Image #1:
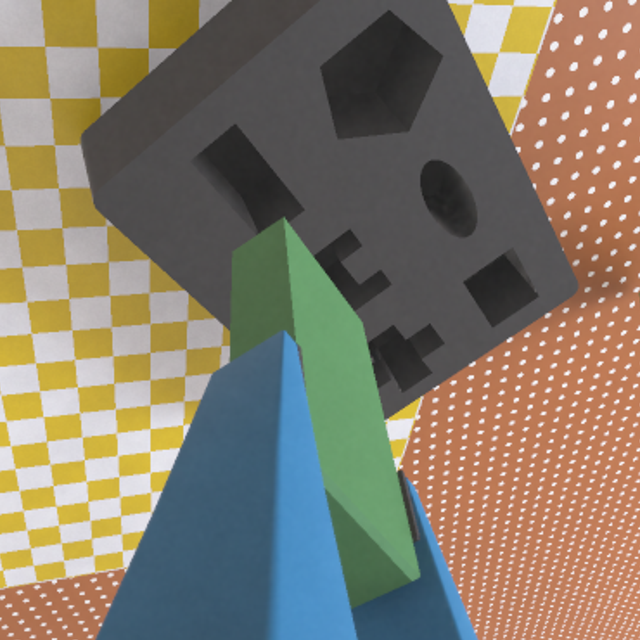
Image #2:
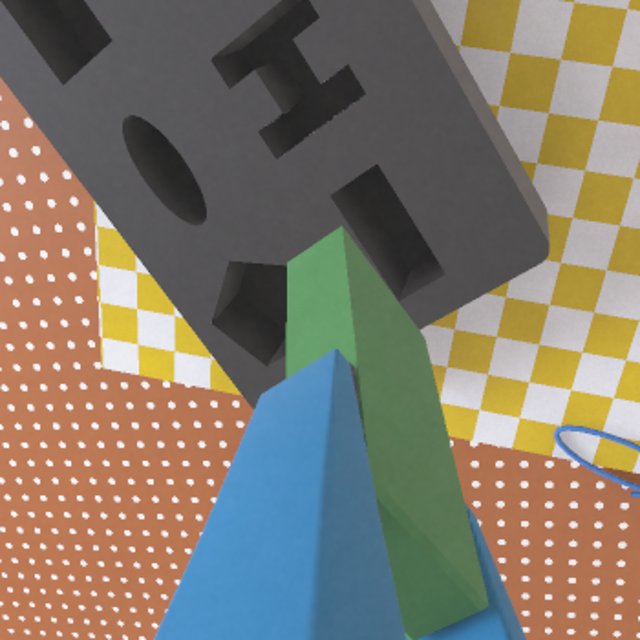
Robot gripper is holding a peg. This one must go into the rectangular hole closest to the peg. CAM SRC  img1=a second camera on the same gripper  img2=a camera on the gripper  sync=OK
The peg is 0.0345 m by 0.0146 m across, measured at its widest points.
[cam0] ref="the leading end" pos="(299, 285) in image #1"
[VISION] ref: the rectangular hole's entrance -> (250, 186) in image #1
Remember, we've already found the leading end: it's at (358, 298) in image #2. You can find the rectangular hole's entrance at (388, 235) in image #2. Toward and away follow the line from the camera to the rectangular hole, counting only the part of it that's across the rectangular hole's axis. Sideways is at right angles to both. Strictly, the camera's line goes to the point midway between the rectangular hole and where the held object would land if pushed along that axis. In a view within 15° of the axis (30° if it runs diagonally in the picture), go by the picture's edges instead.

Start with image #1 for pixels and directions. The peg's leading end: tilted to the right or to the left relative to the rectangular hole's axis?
right
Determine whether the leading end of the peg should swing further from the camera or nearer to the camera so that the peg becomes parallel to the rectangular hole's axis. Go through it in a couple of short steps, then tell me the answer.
Leading end at (299, 285)
50 mm back along its center line: (314, 413)
If it were straight, that would be at (372, 432)
The difference has a component of 35.3 px nearer to the camera
At about 3.23 px/mm, that's 35.3 / 3.23 = 10.9 mm
Its back end leans asin(10.9 / 50) = 13° that way, so its leading end points further from the camera
Answer: nearer
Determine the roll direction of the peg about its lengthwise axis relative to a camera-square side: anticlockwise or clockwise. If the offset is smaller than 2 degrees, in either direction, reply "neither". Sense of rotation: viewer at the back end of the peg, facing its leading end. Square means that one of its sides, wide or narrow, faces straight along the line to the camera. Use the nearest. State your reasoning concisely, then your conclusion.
Across its leading end, its midline runs from (278, 298) to (320, 272)
Square to the camera, that would run from (274, 288) to (324, 282)
So it's rolled about 28° anticlockwise
Answer: anticlockwise
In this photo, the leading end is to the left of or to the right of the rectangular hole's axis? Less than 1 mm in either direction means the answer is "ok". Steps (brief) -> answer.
Leading end at (299, 285), rectangular hole at (250, 186)
Gap along the axis ≈ 49.2 mm
Pushed straight in, it lands at (249, 185)
Its miss has a component of 0.1 px to the left
Scale that way ≈ 3.52 px/mm
Offset = 0.1 / 3.52 = 0.0 mm
Answer: ok
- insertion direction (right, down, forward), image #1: [-0.27, -0.70, 0.66]
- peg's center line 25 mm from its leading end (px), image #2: (365, 358)
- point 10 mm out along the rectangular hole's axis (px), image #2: (383, 245)
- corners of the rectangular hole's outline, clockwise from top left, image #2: (329, 195), (377, 163), (446, 274), (398, 301)
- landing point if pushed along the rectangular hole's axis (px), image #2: (389, 237)
